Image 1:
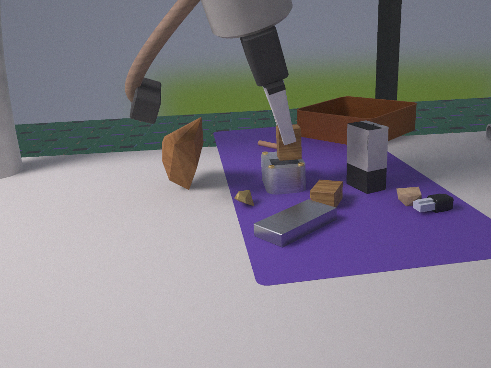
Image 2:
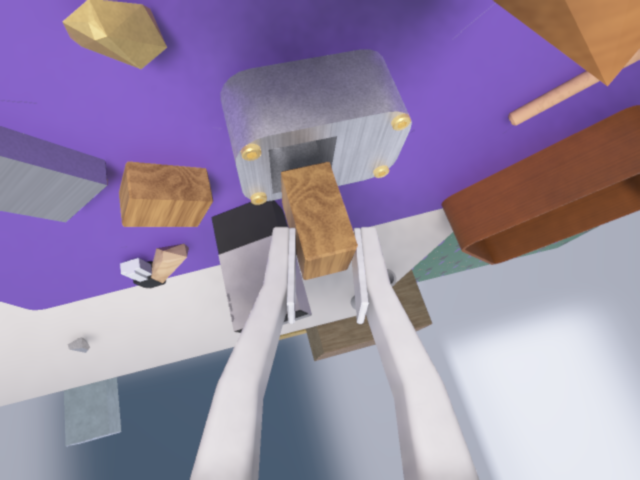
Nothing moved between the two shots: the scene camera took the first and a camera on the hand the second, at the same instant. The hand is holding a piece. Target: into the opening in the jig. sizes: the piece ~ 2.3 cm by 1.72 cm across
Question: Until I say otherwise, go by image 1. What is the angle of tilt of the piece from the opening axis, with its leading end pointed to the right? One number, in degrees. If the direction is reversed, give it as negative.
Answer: 0
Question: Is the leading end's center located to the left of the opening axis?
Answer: no
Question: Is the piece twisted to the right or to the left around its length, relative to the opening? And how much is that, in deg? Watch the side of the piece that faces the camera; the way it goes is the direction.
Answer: 0°
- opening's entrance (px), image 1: (284, 161)
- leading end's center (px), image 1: (289, 157)
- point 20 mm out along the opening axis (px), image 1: (283, 142)
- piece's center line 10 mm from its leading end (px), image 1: (288, 148)
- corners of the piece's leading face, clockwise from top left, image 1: (277, 156), (297, 155), (300, 159), (280, 160)
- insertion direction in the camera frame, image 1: [0.06, 0.94, 0.34]
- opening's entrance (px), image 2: (302, 167)
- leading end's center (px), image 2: (303, 182)
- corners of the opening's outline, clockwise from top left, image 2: (268, 149), (337, 135), (329, 181), (272, 193)
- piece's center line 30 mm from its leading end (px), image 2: (326, 257)
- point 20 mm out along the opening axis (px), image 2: (317, 216)
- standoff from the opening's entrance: 0.003 m
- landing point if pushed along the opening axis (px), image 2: (301, 175)
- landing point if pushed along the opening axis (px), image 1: (289, 161)
